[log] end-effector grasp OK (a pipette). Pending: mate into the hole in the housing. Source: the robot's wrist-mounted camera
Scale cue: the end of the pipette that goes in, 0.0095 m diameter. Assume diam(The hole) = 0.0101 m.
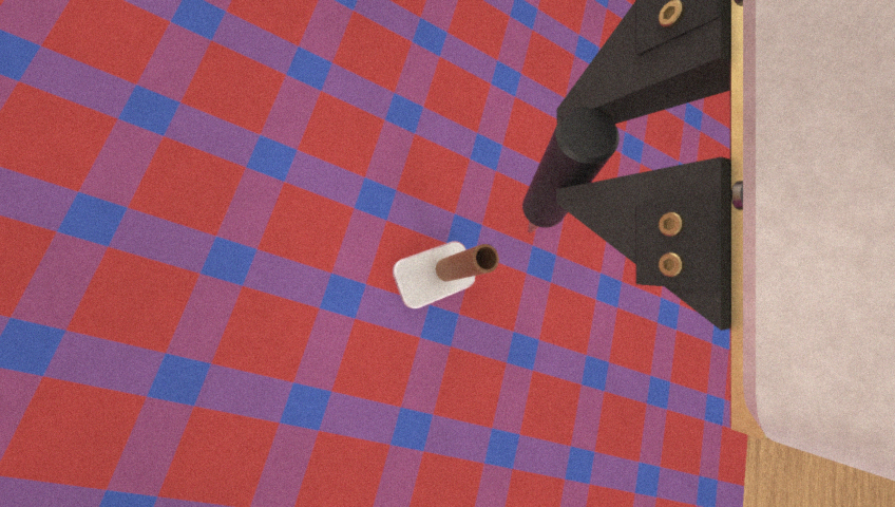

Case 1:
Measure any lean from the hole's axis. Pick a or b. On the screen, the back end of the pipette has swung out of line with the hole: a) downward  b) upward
b
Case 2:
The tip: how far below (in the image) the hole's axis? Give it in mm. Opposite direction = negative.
-5.4
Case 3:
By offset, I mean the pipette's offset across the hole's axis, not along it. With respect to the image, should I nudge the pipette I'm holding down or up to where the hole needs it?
down
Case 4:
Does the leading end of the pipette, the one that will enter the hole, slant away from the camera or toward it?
away
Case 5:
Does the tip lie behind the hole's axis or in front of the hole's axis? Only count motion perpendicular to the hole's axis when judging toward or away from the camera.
Behind
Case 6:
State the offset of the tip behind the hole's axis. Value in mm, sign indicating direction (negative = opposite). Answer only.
16.0
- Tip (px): (530, 230)
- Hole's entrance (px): (486, 258)
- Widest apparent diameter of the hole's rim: 23 px
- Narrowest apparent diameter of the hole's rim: 20 px
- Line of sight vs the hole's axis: 28°
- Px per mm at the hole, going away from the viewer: 2.0
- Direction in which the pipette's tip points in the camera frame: [0.01, 0.27, 0.96]
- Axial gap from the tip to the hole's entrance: 14.4 mm
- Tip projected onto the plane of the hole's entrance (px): (512, 237)
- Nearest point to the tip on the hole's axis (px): (502, 253)
